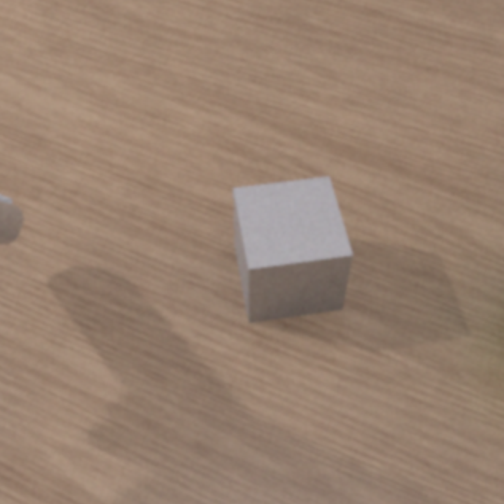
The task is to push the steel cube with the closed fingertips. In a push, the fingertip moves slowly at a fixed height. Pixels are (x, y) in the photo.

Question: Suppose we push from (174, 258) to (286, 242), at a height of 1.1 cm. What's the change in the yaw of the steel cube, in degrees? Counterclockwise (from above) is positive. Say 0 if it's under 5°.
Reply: -28
